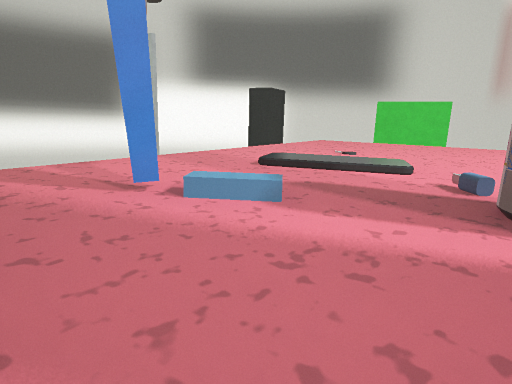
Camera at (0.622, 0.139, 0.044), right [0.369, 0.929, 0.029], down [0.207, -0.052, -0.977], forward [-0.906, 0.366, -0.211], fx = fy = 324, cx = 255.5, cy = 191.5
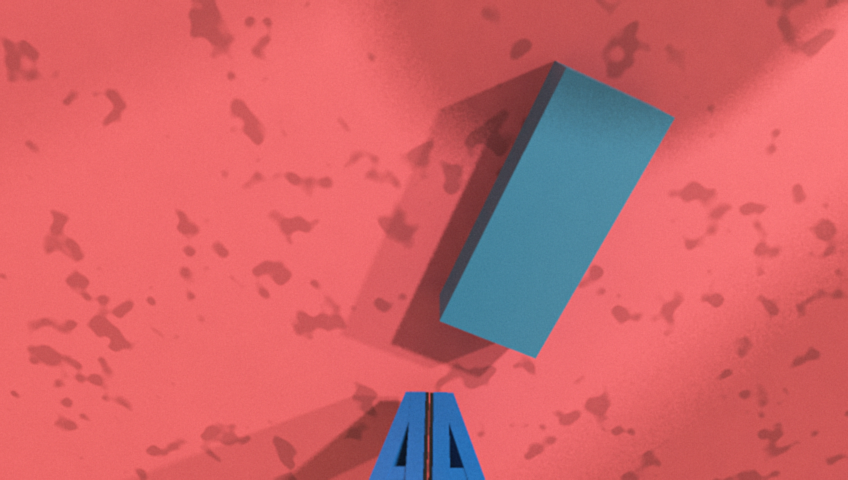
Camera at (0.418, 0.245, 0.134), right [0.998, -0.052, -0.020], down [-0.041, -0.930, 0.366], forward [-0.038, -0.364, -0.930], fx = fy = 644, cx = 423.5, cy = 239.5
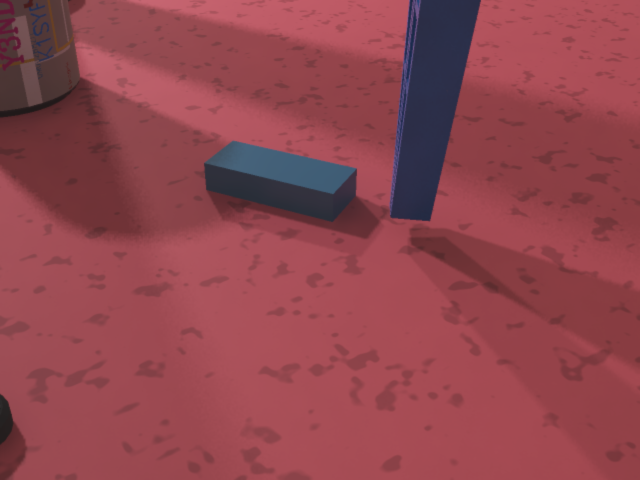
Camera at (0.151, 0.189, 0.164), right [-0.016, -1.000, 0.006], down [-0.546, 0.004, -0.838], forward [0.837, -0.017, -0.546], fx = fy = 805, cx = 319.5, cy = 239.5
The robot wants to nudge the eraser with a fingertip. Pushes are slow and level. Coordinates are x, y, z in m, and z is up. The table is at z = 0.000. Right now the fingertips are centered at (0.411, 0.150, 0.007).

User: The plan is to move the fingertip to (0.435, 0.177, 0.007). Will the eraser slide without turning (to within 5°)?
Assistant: No

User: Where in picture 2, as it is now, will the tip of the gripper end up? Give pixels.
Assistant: (527, 312)
